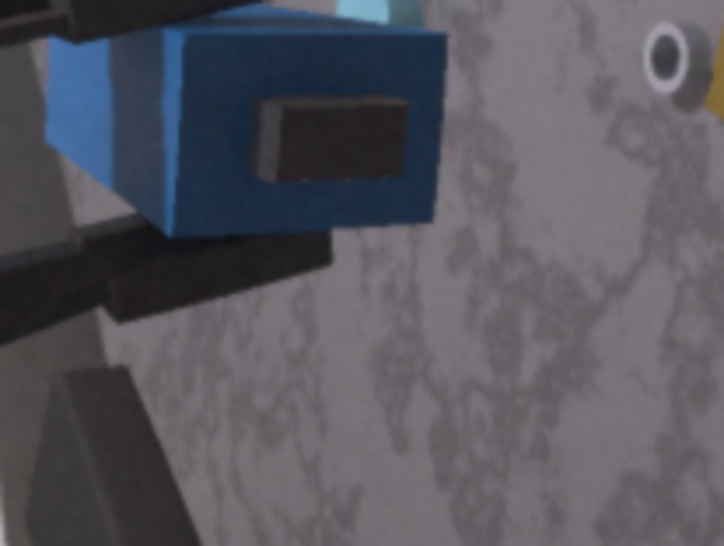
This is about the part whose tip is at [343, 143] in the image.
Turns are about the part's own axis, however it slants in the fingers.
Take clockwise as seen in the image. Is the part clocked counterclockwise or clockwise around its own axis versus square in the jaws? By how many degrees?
clockwise, 12°
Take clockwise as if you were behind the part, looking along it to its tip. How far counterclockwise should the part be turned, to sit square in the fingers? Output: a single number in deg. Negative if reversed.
-12
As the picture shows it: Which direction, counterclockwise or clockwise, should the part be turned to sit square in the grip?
counterclockwise
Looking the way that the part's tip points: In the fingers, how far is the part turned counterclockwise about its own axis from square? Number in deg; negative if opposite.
12
